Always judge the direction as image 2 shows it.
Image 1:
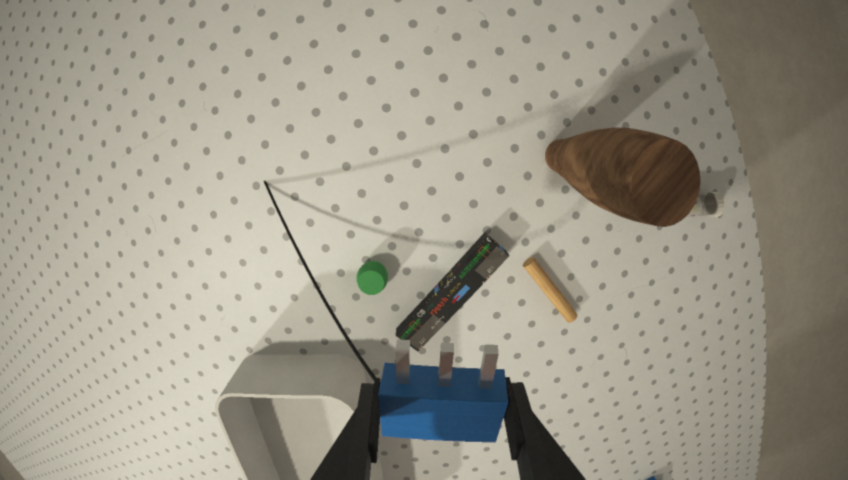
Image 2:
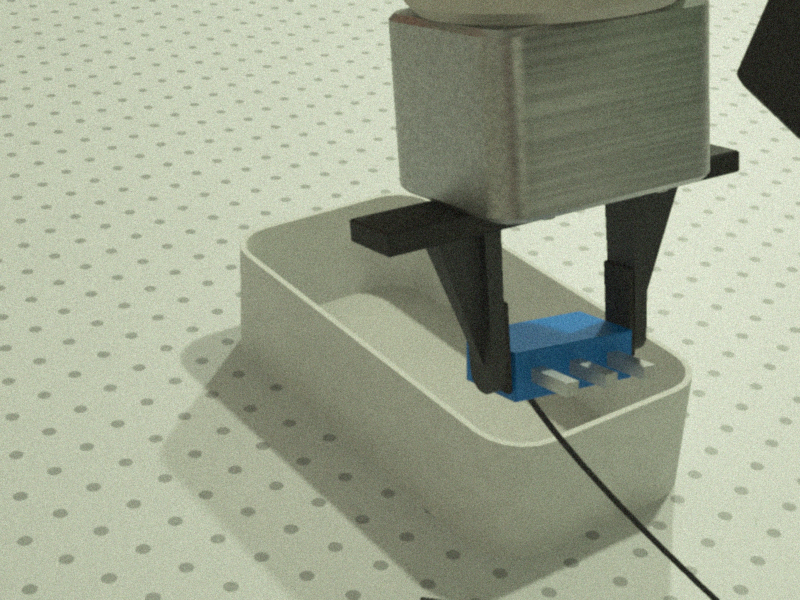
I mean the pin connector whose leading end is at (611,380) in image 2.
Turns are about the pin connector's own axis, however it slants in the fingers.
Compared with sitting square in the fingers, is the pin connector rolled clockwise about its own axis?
yes

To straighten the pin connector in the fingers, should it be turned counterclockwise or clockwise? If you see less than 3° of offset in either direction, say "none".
counterclockwise
